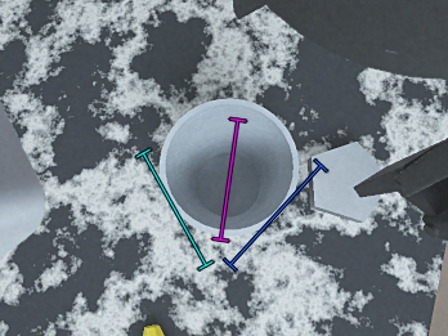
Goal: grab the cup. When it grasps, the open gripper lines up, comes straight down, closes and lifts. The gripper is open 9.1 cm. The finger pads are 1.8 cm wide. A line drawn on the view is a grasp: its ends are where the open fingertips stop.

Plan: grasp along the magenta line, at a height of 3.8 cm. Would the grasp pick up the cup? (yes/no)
yes
